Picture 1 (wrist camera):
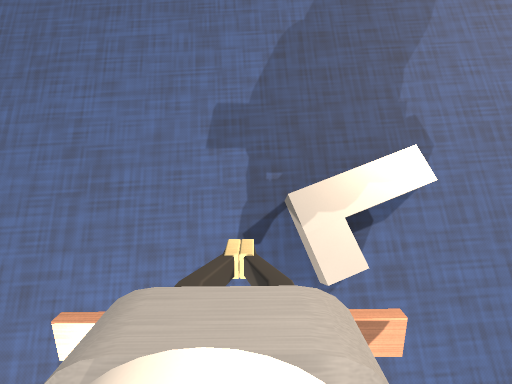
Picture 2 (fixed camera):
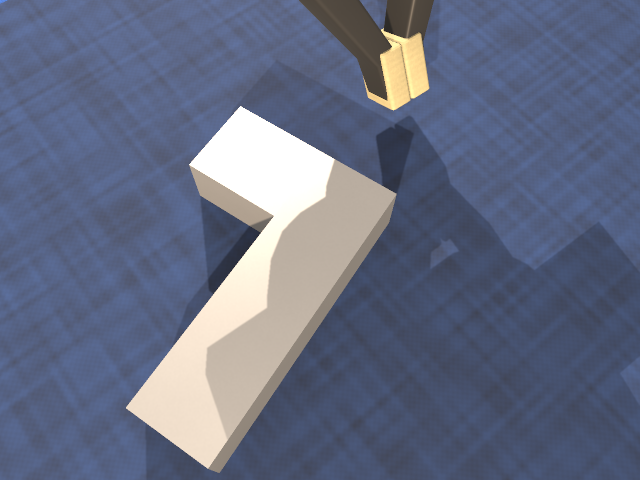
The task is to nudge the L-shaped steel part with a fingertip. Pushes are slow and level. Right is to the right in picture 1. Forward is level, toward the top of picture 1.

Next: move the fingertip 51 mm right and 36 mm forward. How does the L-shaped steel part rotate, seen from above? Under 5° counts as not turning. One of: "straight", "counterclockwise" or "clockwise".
clockwise
